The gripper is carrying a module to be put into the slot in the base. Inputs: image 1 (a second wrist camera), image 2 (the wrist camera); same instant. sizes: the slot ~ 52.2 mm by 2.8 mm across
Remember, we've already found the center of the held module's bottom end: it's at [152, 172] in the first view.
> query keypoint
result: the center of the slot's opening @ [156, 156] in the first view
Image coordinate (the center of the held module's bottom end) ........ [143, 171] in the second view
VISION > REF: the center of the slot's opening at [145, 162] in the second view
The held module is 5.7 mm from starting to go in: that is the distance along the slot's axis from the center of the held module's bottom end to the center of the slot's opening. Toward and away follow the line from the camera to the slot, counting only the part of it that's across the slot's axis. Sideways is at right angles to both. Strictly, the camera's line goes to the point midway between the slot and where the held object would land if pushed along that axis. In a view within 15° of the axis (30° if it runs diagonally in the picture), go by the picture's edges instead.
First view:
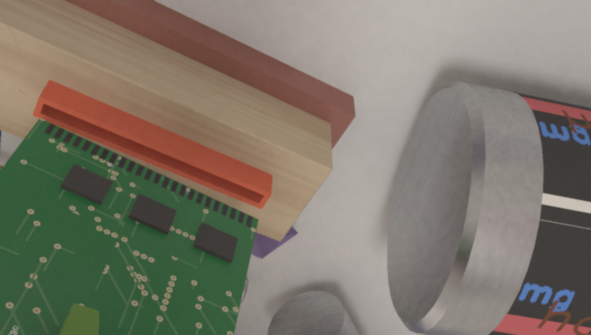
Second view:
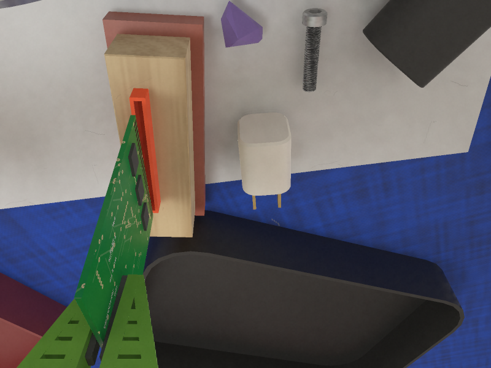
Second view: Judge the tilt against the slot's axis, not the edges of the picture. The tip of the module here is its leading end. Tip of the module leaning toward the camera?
Yes
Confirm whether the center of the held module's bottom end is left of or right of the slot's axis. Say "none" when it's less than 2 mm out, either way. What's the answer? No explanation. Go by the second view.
none
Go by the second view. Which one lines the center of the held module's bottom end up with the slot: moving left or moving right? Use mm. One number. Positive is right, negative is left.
0
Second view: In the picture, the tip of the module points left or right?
left
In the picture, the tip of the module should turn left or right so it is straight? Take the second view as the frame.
right
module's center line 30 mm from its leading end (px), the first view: [108, 268]
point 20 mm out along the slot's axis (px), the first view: [139, 215]
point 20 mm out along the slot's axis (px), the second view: [135, 196]
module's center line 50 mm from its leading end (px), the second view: [116, 291]
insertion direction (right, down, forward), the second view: [-0.02, -0.65, 0.76]
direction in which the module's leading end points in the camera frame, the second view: [-0.03, -0.71, 0.70]
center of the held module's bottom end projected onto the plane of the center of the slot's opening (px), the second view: [146, 162]
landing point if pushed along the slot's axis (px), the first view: [156, 156]
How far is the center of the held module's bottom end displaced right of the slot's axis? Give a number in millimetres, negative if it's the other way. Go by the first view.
0
